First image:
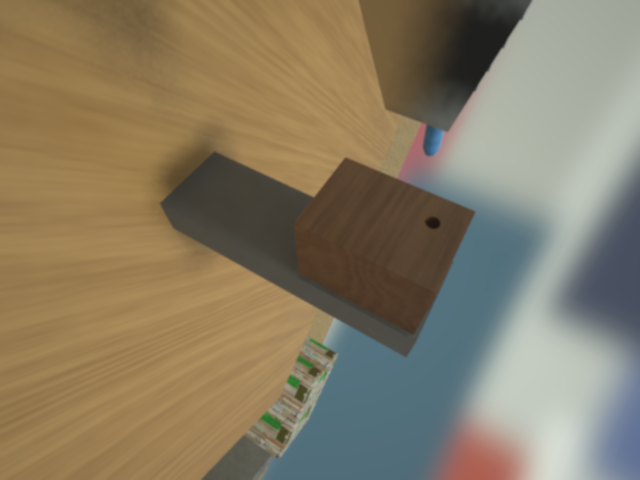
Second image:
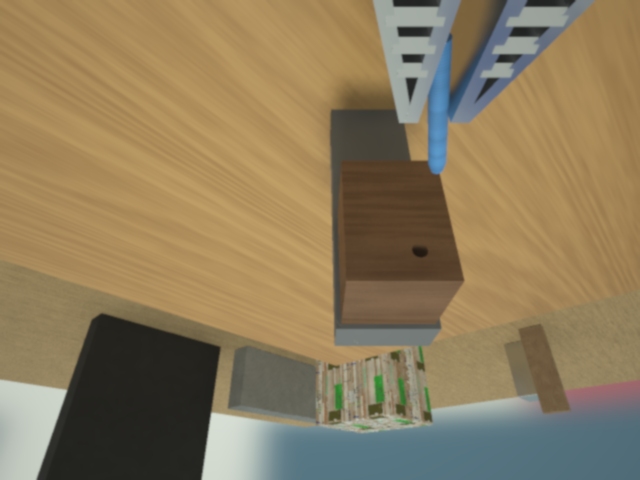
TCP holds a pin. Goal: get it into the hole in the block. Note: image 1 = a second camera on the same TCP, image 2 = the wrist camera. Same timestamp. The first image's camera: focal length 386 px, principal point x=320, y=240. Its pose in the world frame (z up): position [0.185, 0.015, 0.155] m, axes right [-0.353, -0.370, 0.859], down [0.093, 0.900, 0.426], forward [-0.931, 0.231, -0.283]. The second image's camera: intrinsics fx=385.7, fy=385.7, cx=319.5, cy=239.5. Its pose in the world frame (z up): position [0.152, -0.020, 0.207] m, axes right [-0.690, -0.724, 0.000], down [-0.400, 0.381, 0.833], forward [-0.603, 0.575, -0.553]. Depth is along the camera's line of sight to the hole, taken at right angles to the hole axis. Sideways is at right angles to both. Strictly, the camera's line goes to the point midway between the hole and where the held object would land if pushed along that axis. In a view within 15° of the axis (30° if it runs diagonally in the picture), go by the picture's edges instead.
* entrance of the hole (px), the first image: x=432, y=222
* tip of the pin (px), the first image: x=430, y=151
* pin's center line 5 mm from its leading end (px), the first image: x=432, y=139
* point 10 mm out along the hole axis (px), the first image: x=441, y=201
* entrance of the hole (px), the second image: x=420, y=250
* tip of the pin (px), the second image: x=437, y=169
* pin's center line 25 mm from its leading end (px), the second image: x=438, y=77
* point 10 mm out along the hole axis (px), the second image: x=428, y=230
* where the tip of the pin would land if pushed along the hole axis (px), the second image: x=415, y=230
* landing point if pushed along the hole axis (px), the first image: x=410, y=213

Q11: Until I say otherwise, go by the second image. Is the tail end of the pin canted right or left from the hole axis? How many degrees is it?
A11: left, 13°

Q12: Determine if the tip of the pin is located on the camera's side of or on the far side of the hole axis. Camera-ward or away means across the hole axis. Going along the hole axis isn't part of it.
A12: far side
